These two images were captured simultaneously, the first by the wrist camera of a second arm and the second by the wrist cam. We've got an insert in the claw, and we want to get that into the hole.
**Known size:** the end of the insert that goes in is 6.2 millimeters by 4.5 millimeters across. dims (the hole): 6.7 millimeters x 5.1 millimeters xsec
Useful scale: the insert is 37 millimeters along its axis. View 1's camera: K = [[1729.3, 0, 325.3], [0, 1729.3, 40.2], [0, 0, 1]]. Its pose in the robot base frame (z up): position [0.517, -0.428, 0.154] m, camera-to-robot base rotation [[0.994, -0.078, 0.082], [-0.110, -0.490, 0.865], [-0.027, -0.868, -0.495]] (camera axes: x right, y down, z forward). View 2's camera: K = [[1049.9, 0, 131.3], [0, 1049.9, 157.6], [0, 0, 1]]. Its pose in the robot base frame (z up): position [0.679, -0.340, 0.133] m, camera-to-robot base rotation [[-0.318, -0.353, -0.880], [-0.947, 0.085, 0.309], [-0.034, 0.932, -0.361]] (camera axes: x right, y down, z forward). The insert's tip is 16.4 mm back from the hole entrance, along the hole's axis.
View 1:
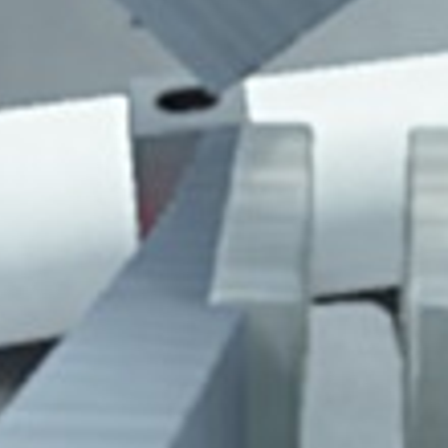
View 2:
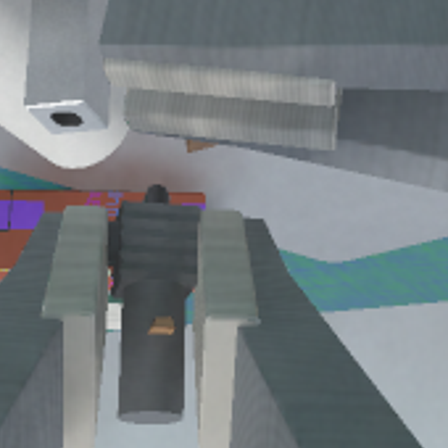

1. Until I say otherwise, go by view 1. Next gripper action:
Twist the insert 25.7 deg counterclockwise, as seen from its tail end. Shift the insert 4.7 mm left and 18.8 mm to the far side. Then guide it straight in.

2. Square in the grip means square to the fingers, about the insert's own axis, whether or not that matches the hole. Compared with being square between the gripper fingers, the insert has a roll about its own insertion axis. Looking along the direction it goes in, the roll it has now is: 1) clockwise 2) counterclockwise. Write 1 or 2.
1

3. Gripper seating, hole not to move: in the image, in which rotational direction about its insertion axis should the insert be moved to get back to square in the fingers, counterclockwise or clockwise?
Counterclockwise

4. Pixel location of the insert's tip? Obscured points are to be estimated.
(232, 50)

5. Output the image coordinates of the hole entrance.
(187, 99)

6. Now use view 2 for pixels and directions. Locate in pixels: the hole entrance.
(66, 119)

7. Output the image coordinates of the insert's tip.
(156, 188)

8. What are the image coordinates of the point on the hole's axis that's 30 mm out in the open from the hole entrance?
(56, 280)

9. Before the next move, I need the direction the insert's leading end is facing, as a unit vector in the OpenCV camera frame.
[0.03, -0.93, 0.36]

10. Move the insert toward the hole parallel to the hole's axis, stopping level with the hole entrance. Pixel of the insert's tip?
(159, 98)

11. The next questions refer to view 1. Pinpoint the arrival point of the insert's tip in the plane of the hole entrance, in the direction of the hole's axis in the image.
(241, 196)
